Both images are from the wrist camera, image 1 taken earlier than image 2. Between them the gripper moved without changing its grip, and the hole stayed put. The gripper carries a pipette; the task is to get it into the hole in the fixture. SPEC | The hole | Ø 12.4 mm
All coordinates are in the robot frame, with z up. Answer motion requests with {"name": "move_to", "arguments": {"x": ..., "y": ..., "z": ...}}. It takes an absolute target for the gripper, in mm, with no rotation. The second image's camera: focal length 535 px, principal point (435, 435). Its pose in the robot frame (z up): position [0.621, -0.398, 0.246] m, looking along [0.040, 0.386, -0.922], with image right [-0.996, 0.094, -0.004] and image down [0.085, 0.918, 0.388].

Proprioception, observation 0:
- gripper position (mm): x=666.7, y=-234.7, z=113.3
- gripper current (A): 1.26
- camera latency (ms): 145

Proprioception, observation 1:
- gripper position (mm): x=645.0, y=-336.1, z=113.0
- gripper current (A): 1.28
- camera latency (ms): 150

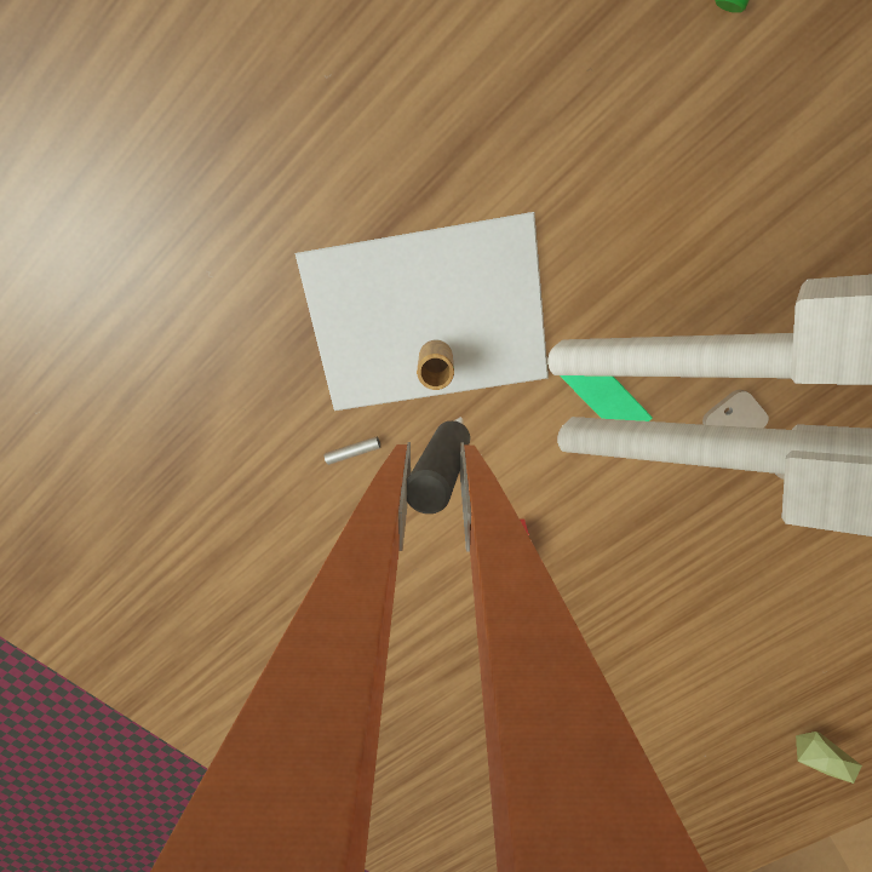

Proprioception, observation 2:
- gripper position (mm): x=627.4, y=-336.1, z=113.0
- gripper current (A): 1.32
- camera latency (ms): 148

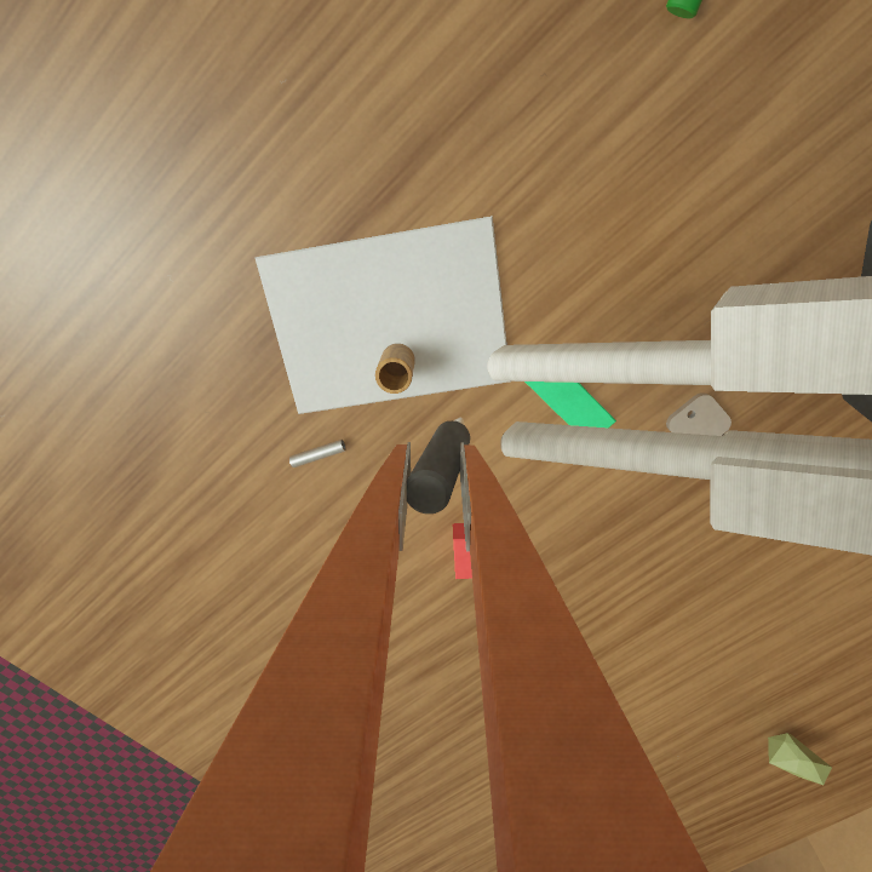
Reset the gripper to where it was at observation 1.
{"name": "move_to", "arguments": {"x": 645.0, "y": -336.1, "z": 113.0}}
